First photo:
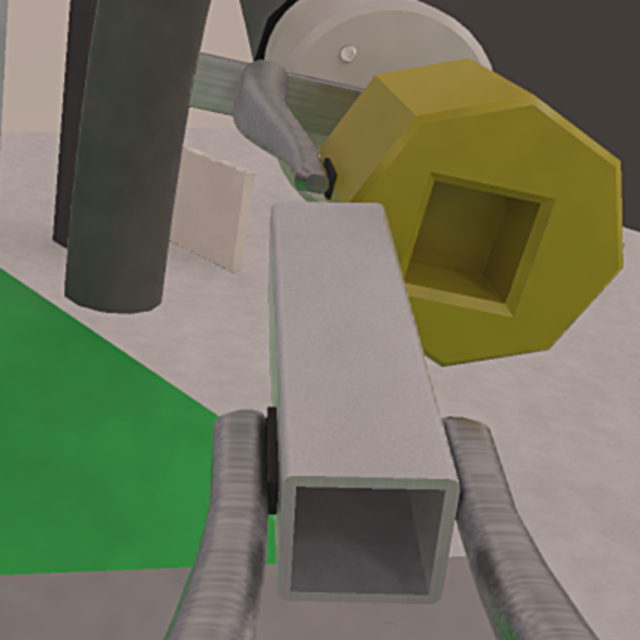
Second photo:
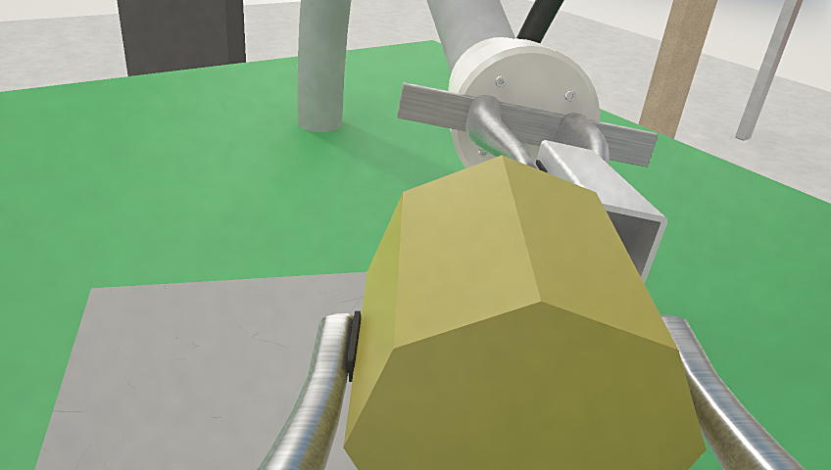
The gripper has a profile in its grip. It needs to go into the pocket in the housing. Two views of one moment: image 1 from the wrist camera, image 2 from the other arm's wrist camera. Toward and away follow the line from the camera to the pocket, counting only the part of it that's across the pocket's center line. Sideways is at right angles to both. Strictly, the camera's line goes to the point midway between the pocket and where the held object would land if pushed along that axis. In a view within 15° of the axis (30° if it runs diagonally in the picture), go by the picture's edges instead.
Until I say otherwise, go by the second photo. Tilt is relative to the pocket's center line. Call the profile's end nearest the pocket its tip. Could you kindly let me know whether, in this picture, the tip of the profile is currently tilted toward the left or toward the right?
The tip is tilted toward the right.
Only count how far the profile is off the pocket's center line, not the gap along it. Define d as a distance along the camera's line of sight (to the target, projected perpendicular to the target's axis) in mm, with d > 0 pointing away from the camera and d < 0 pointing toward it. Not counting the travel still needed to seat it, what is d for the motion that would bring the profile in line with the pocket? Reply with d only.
-14
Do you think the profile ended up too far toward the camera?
No
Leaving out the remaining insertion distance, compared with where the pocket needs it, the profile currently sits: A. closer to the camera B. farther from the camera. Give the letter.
B
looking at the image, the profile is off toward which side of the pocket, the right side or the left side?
the right side
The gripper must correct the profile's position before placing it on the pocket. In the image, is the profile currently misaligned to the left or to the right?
To the right
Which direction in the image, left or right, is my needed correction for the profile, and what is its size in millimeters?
Left, 28 mm
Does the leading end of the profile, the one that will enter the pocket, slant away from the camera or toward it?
toward
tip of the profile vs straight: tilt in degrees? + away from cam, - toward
-9°
